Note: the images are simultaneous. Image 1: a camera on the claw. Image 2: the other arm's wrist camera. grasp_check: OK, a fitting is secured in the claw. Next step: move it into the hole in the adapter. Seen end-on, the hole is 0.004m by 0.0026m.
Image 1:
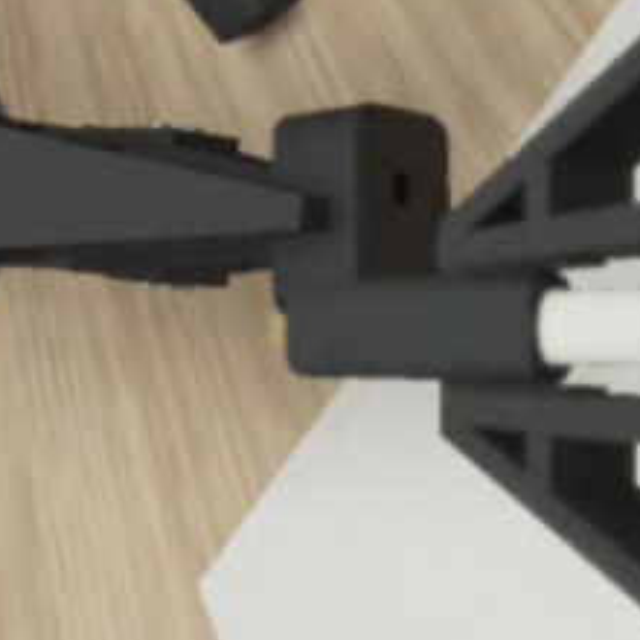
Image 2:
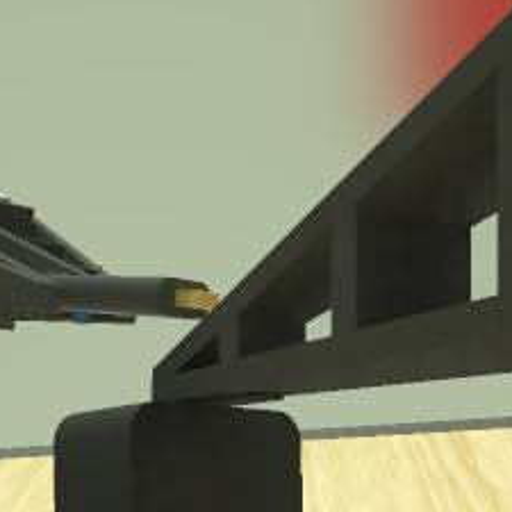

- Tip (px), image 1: (278, 331)
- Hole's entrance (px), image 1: (401, 188)
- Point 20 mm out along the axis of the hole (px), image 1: (525, 175)
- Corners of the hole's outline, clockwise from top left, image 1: (395, 172), (407, 174), (408, 203), (395, 202)
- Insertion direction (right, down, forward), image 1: [-0.78, 0.00, 0.63]
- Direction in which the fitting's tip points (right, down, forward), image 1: [-0.63, 0.00, 0.78]
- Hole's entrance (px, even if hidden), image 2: (119, 482)
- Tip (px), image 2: (209, 300)
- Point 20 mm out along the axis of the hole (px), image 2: (34, 488)
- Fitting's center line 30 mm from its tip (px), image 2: (88, 294)
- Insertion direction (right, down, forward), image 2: [0.63, -0.03, -0.78]
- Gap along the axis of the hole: 3.0 mm
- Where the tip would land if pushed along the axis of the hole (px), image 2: (223, 296)
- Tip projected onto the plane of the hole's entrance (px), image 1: (260, 332)

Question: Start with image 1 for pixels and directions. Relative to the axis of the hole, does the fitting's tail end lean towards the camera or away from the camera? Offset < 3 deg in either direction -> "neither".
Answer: Towards

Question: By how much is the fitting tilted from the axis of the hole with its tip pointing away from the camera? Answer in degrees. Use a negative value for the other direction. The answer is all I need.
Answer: 12

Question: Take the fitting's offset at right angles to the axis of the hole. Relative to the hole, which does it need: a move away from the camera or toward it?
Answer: away

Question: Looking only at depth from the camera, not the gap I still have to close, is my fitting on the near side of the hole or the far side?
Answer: It's on the near side.

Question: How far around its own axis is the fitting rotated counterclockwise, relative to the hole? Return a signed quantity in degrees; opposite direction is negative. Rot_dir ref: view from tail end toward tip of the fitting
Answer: 0

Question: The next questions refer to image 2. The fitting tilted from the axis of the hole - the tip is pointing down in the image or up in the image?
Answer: Down
